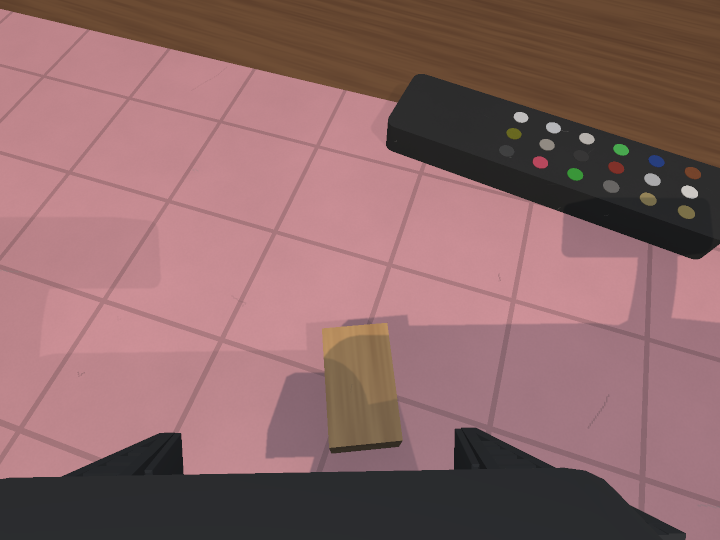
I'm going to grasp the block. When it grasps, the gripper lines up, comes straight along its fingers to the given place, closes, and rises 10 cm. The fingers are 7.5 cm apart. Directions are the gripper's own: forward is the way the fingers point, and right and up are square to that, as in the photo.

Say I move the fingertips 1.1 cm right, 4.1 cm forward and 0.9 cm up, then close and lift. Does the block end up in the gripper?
Yes

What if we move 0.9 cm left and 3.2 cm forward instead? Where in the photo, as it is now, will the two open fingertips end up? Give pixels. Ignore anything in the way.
[191, 412] and [407, 409]

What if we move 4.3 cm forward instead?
[226, 399] and [428, 396]
